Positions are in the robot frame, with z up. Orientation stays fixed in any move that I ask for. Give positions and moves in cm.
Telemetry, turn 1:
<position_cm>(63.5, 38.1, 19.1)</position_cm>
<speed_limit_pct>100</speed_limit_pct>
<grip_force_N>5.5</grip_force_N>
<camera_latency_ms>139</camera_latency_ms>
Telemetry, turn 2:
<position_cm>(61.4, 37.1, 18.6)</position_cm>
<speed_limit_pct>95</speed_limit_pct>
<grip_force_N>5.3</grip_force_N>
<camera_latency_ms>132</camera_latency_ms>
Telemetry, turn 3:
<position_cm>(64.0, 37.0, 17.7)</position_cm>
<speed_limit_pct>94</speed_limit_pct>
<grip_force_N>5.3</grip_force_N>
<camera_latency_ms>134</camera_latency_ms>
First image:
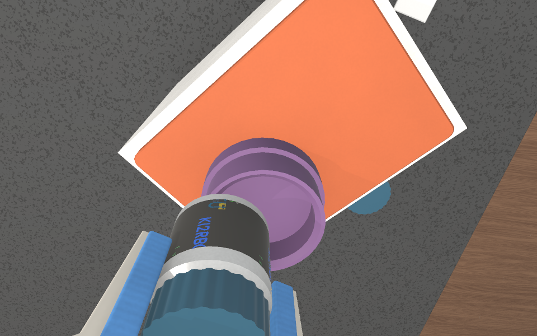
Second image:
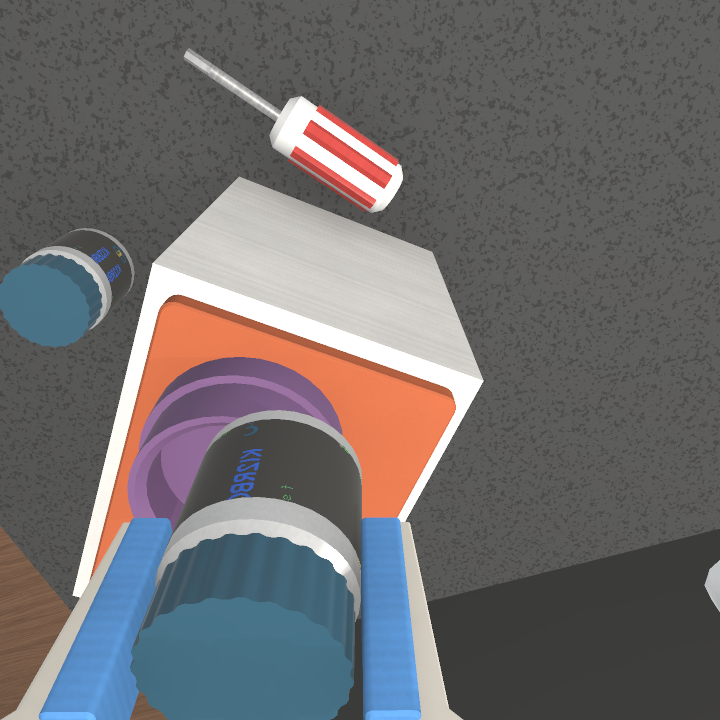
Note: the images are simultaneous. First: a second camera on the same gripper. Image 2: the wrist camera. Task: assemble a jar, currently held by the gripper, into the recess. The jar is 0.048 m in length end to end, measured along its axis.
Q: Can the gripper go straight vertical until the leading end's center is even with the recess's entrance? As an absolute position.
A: (64.0, 37.0, 17.7)
